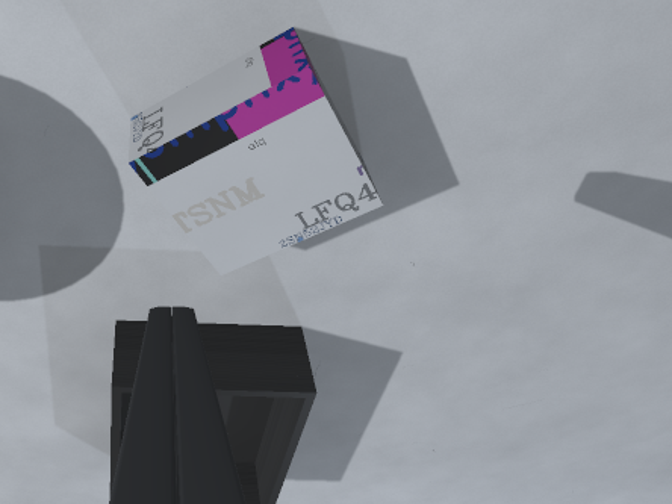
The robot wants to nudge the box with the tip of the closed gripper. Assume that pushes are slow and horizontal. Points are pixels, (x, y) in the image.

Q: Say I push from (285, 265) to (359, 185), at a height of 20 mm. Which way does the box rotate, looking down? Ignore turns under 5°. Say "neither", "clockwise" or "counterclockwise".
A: counterclockwise
